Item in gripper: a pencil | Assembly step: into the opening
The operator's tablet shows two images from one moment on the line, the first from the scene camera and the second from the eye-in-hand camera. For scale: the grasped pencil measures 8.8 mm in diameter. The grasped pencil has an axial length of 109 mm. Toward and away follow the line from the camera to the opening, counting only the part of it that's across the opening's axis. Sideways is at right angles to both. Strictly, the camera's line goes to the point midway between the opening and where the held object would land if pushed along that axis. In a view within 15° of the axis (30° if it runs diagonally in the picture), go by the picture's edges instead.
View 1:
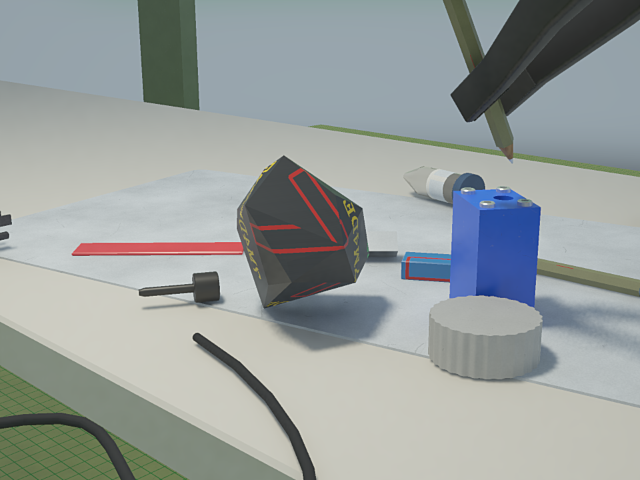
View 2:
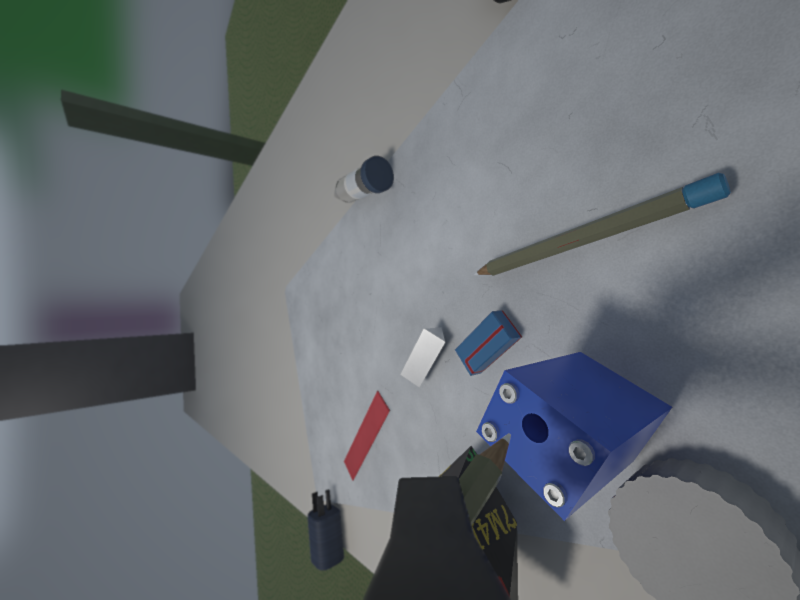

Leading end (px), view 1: (512, 162)
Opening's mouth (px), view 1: (503, 197)
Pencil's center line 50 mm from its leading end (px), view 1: (479, 71)
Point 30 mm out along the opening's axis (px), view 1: (506, 133)
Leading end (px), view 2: (509, 434)
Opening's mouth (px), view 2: (534, 428)
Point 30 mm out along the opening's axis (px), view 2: (474, 455)
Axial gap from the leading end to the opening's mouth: 16 mm
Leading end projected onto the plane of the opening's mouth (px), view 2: (540, 420)
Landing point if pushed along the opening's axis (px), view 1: (510, 197)
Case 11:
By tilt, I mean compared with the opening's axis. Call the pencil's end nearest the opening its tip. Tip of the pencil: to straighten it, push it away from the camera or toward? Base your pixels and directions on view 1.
Toward
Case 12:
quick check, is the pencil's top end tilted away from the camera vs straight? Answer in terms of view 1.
no
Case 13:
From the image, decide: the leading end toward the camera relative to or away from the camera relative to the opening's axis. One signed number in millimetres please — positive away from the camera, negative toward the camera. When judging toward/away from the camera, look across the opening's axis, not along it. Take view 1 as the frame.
+1
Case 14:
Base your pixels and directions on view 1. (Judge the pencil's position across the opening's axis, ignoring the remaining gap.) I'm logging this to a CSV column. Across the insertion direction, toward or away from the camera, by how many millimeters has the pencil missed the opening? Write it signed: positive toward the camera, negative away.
-1
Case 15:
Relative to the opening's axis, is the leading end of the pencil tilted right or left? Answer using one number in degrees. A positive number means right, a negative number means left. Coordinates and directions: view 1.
+19
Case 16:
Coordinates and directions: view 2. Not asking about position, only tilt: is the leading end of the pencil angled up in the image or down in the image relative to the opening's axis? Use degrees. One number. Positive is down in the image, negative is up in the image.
-25
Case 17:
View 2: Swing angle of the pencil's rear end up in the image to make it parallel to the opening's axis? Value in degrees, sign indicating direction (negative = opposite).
+25
